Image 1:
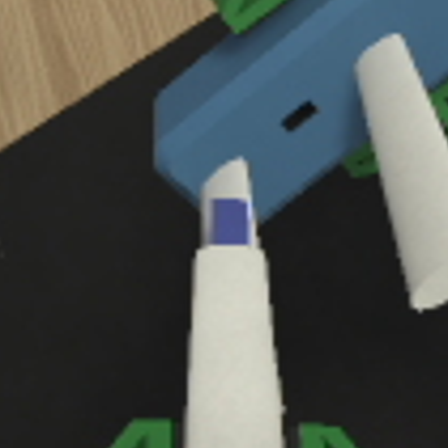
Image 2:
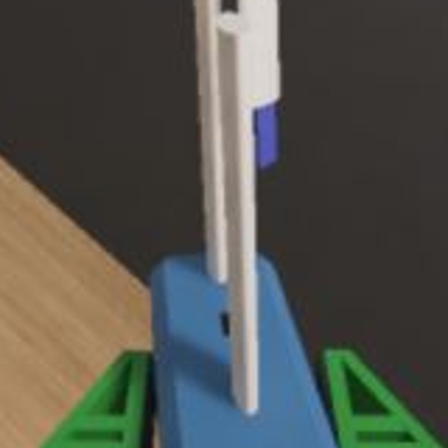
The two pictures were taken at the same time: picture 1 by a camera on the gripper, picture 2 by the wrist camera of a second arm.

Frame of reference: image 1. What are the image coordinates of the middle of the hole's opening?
(299,116)
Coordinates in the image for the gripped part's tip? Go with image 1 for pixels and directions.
(229,204)
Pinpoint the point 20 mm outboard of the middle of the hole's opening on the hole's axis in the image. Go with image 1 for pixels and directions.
(315,199)
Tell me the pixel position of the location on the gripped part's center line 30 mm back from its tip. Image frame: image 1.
(232,382)
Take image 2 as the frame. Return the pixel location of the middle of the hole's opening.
(229,323)
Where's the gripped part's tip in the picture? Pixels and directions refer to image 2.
(264,163)
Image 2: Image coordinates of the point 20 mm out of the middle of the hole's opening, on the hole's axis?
(225,192)
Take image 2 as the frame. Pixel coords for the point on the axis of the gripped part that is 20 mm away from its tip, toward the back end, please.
(258,35)
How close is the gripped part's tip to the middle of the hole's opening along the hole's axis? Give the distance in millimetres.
20.1 mm
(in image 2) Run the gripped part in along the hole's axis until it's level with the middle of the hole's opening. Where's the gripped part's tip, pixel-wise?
(267,286)
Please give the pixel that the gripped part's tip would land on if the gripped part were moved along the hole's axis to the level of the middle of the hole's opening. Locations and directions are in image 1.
(222,120)
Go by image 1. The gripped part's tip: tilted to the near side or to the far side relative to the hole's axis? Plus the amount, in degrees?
Near side, 2°
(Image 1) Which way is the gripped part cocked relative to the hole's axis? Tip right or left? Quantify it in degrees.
Right, 2°
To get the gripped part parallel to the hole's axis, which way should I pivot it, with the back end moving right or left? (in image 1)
Right
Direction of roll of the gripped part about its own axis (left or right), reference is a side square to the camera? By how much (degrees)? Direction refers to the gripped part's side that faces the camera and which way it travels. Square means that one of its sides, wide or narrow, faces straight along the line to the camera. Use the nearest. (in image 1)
Unclear from this view: probably between 9° left and 26° right. I'd look again from closer, or from another side.
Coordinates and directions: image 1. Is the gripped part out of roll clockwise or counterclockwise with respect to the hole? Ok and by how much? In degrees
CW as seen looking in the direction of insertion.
Unclear from this view: probably between 57° clockwise and 28° clockwise. A closer look or another angle would help.
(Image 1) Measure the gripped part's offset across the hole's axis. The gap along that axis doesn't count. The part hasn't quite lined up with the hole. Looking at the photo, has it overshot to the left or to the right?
It has overshot to the left.
